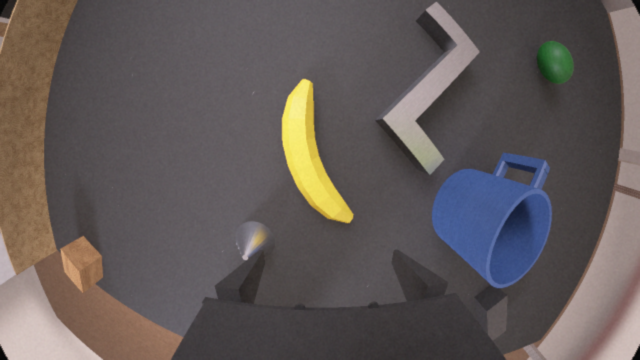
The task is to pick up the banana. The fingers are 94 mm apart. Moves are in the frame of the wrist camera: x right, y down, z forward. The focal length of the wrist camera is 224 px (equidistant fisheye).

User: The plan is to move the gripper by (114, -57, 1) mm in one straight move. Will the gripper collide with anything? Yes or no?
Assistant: Yes

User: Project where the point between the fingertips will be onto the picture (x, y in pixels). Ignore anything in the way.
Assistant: (468, 179)

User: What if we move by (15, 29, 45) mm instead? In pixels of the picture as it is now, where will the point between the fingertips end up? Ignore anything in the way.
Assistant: (343, 271)

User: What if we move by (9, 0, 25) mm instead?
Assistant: (339, 248)

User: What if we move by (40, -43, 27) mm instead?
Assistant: (376, 195)

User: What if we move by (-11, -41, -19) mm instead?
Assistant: (313, 205)

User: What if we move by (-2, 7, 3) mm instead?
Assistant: (327, 266)

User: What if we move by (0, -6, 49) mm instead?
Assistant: (327, 234)
